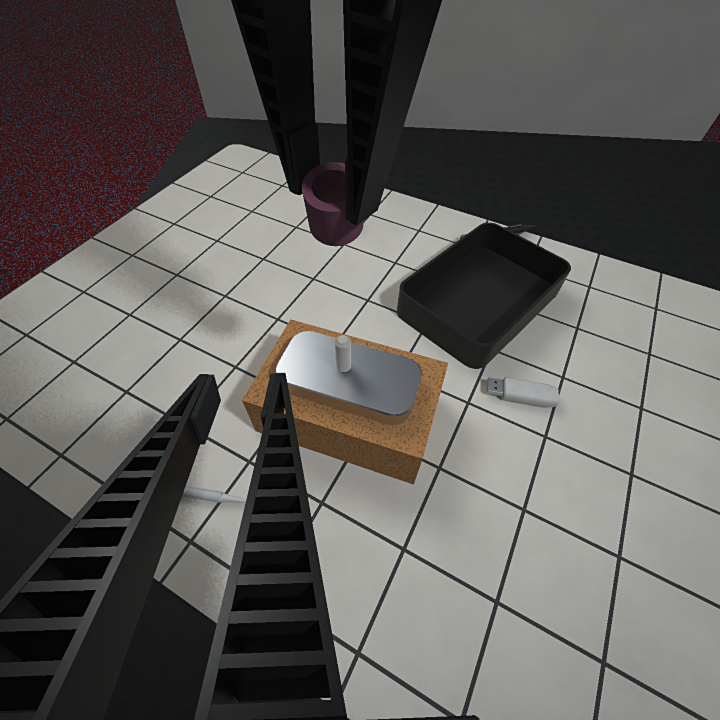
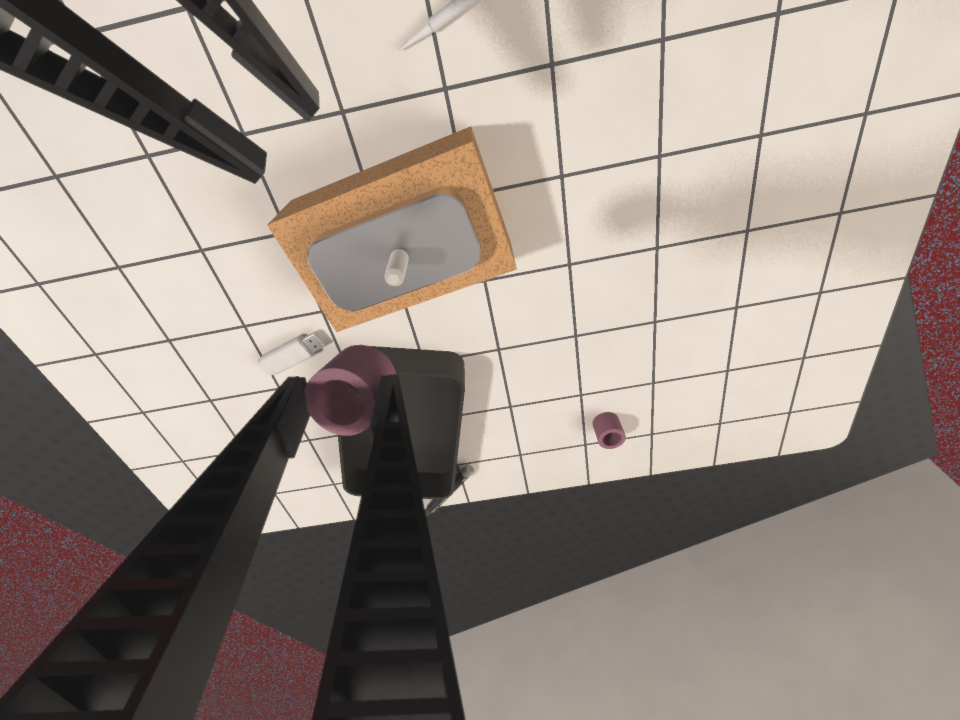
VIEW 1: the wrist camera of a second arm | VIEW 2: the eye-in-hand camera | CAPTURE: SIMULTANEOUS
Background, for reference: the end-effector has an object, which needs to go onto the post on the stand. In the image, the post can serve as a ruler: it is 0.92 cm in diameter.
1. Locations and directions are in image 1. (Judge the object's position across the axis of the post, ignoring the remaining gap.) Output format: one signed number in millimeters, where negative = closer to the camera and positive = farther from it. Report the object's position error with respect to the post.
-1.7

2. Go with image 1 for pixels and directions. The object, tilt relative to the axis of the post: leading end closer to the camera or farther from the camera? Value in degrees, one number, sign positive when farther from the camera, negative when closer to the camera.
16

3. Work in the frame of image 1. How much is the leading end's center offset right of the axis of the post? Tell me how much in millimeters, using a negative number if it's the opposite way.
-0.7

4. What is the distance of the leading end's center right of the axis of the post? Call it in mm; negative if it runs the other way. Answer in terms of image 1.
-0.7
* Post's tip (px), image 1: [342, 339]
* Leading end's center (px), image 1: [336, 223]
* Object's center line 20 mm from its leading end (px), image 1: [332, 187]
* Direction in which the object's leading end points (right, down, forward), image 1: [0.01, 0.33, 0.94]
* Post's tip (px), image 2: [393, 279]
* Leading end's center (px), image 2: [364, 375]
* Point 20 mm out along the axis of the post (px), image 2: [388, 299]
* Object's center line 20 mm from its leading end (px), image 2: [340, 401]
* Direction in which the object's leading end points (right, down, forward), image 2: [0.13, -0.37, 0.92]
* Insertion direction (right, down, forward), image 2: [-0.03, -0.58, 0.82]
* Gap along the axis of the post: 77.7 mm
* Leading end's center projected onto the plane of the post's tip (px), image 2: [392, 276]
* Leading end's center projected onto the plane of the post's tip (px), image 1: [341, 341]
